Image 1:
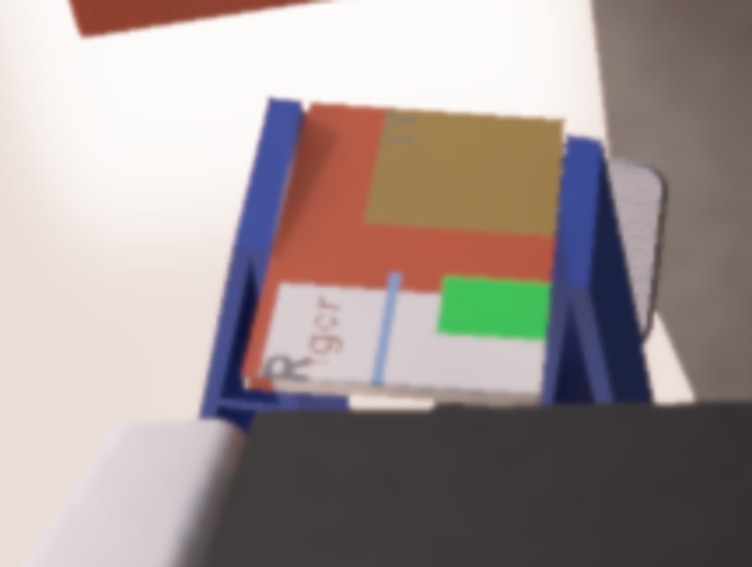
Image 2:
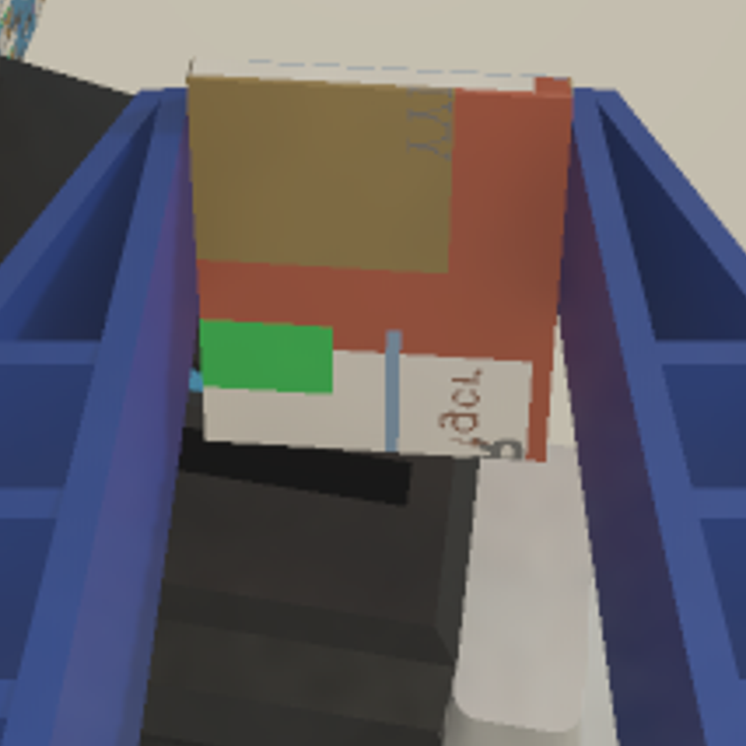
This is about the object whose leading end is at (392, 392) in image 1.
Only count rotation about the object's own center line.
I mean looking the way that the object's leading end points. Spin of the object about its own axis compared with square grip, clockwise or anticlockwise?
clockwise
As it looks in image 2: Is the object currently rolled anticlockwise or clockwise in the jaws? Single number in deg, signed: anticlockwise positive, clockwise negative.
-4
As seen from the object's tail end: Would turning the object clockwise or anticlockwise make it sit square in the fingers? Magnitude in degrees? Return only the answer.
anticlockwise, 4°
